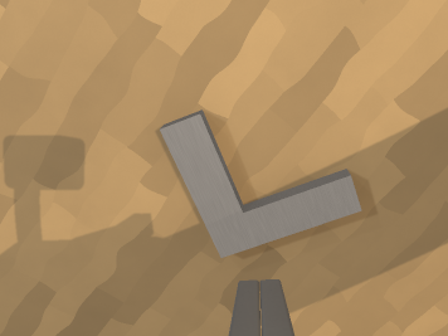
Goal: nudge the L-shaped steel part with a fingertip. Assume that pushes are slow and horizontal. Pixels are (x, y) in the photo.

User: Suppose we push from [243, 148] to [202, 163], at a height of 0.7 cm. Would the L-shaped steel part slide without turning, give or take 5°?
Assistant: No
